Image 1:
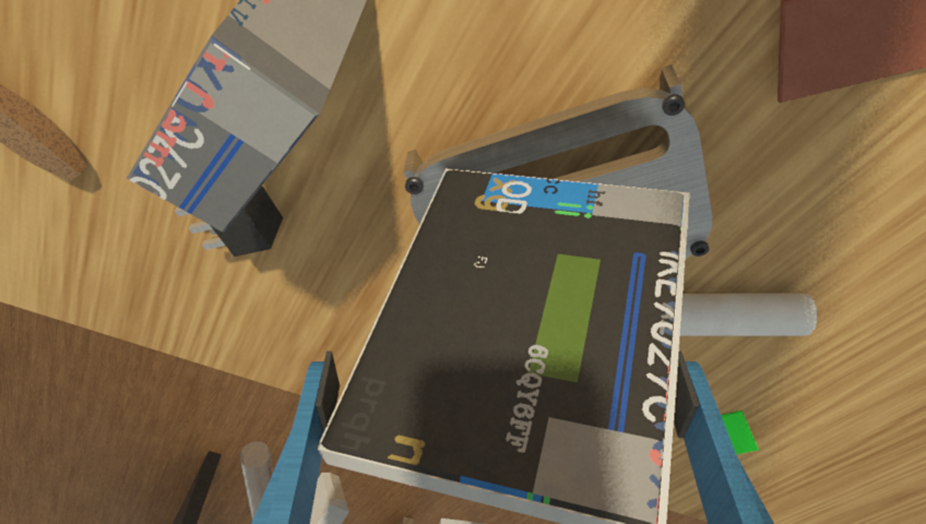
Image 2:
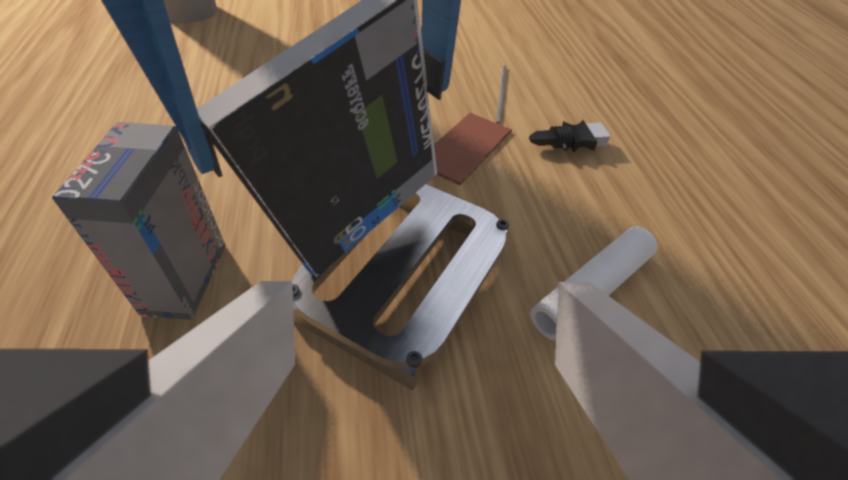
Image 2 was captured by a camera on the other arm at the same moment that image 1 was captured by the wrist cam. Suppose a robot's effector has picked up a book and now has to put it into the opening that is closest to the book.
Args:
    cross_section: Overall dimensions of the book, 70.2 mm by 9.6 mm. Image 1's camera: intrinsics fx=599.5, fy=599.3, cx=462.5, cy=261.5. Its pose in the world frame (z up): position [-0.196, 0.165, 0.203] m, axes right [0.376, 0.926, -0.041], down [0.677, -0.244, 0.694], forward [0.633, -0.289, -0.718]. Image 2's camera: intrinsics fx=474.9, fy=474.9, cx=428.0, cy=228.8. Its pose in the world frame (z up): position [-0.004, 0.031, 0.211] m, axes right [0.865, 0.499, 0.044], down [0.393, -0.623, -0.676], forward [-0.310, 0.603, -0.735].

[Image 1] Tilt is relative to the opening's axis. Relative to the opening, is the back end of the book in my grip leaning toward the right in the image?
No

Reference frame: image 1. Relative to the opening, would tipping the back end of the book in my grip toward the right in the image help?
Yes

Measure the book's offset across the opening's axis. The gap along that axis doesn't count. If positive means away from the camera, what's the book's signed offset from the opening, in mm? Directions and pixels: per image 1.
-1.3 mm

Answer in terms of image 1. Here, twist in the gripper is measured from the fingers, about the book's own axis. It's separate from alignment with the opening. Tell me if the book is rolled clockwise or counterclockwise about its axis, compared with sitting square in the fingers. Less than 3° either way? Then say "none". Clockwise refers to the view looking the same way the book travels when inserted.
Counterclockwise

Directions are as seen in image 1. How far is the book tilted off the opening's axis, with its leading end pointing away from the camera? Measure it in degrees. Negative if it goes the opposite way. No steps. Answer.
-3

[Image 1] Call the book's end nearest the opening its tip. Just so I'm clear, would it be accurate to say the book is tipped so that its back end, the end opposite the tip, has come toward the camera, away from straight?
No

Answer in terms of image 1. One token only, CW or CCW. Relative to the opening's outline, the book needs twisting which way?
CCW

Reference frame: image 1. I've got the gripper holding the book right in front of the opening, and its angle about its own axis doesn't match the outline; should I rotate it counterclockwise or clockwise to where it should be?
Rotate it 16° counterclockwise.

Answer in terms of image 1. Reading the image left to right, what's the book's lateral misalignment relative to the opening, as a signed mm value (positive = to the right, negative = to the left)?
+3.2 mm

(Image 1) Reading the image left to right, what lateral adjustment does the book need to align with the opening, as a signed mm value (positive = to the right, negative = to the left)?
-3.2 mm
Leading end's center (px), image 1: [559, 190]
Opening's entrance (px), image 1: [546, 174]
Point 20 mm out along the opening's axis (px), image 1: [550, 216]
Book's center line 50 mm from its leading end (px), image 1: [521, 330]
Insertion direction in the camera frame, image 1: [0.04, -0.69, 0.72]
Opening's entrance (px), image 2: [370, 239]
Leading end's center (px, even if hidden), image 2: [372, 218]
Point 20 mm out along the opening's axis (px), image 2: [368, 207]
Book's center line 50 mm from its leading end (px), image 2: [345, 143]
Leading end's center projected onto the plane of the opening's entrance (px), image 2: [373, 234]
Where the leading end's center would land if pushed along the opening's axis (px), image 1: [556, 169]
